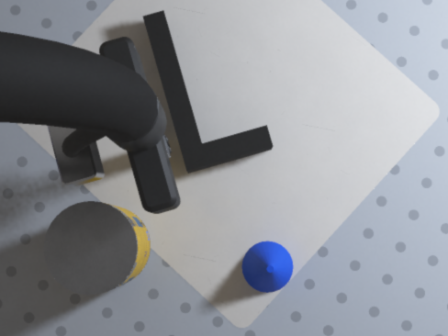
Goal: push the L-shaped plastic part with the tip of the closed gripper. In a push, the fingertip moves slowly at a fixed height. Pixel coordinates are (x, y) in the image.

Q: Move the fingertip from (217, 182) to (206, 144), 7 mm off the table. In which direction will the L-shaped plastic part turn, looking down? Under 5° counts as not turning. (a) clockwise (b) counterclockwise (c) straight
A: c
